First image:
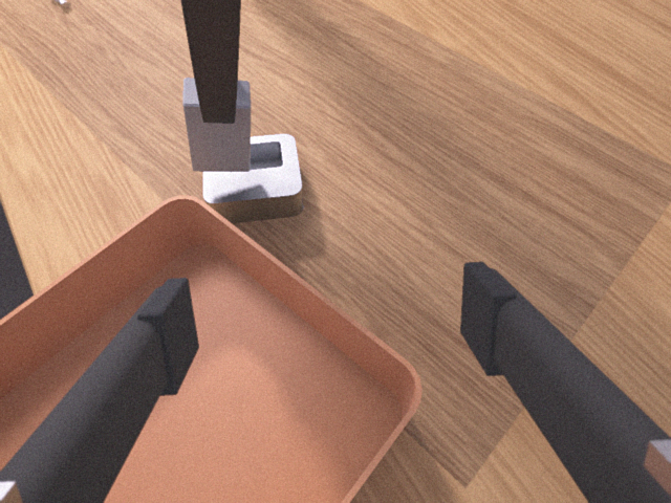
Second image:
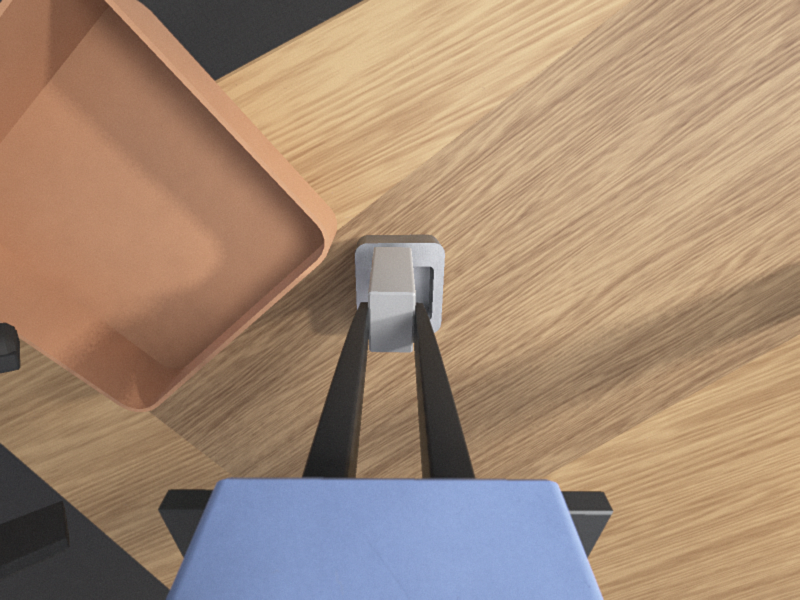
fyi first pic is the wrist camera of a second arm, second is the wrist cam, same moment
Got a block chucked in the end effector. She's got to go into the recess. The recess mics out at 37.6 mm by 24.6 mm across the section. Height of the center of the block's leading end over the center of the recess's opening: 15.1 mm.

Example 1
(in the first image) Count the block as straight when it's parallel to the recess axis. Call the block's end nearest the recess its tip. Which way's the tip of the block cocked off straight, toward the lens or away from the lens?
Away
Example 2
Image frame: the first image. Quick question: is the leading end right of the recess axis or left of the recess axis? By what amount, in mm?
21.1 mm left
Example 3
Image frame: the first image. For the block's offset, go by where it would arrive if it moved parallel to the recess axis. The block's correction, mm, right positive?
21.1 mm
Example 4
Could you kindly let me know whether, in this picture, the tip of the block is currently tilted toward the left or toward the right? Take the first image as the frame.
The tip is tilted toward the left.
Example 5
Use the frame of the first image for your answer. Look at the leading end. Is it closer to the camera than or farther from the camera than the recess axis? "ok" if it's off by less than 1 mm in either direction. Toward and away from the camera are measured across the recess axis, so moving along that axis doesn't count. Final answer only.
Closer
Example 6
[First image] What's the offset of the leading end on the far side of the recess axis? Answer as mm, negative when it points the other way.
-12.4
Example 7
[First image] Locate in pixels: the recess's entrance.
(254, 156)
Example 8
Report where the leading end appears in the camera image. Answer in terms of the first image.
(221, 159)
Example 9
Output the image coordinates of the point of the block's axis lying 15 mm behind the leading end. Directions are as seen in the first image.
(220, 142)
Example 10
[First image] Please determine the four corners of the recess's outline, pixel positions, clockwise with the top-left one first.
(225, 146), (280, 140), (283, 166), (226, 172)
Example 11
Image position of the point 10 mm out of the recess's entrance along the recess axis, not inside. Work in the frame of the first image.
(252, 145)
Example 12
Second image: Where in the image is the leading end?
(392, 273)
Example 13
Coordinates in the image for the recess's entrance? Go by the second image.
(414, 294)
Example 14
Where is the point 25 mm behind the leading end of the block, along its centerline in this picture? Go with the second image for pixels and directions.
(391, 295)
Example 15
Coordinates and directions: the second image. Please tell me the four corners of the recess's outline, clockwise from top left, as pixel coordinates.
(395, 266), (434, 266), (431, 320), (395, 321)
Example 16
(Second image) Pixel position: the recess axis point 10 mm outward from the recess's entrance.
(415, 300)
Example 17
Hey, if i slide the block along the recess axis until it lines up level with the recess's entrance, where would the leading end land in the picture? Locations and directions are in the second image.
(391, 266)
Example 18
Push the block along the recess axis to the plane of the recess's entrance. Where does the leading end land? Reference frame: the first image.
(226, 175)
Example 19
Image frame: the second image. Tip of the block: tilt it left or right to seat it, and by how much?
Left by 5°
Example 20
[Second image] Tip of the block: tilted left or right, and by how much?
Right by 5°
